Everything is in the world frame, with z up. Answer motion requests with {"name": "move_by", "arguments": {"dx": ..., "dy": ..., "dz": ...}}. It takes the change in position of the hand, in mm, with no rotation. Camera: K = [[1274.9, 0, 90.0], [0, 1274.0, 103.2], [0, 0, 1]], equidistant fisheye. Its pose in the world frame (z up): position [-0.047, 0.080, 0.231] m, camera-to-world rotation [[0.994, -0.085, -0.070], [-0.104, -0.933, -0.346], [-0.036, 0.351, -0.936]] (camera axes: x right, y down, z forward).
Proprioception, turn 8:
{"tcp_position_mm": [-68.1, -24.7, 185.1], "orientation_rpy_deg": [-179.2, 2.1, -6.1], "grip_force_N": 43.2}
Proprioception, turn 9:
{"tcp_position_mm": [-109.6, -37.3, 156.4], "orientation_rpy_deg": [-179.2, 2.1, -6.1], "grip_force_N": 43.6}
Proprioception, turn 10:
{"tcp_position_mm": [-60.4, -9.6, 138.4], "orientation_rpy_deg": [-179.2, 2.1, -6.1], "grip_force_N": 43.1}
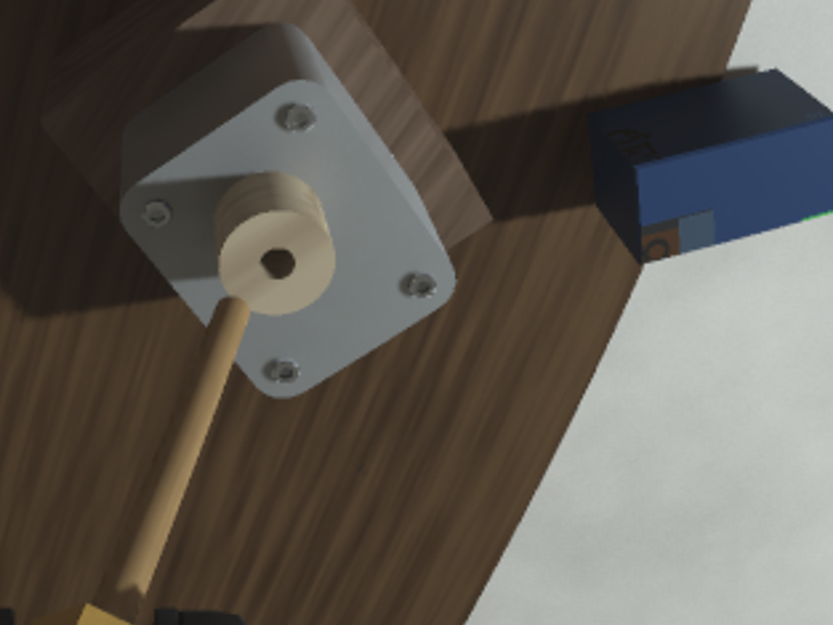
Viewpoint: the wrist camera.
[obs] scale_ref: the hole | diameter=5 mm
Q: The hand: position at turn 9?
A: [-109.6, -37.3, 156.4]
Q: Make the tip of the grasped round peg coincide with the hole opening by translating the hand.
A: {"name": "move_by", "arguments": {"dx": 6.8, "dy": 2.8, "dz": -6.9}}
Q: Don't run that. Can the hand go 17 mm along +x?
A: {"name": "move_by", "arguments": {"dx": 17.0, "dy": 0.0, "dz": 0.0}}
